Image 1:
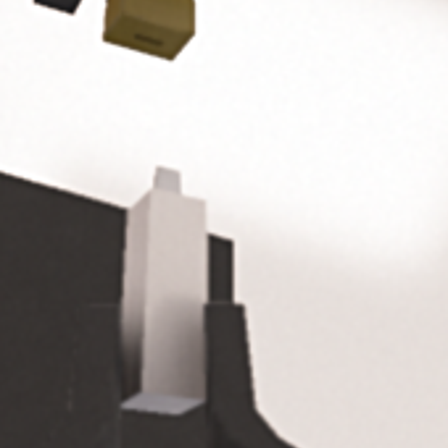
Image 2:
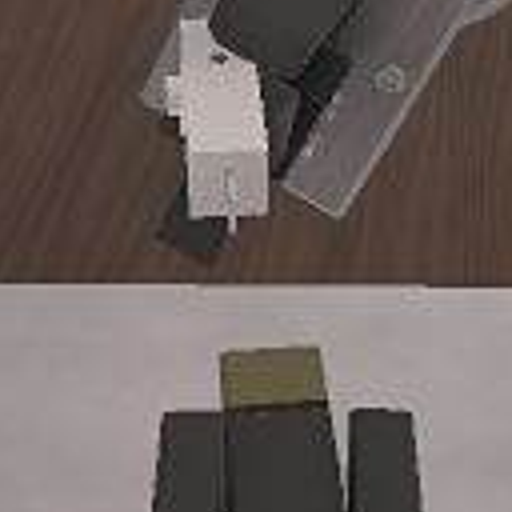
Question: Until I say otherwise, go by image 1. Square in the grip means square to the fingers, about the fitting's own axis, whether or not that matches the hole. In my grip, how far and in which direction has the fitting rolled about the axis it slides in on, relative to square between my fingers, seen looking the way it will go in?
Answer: 24° clockwise
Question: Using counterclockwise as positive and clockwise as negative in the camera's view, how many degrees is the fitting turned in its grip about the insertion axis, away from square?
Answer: -24°
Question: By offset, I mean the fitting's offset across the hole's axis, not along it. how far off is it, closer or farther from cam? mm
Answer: farther, 4.0 mm
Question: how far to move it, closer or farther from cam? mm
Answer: closer, 4.0 mm
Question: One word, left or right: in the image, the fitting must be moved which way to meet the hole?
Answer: left
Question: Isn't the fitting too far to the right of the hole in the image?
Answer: Yes
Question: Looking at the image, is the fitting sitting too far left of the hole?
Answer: No
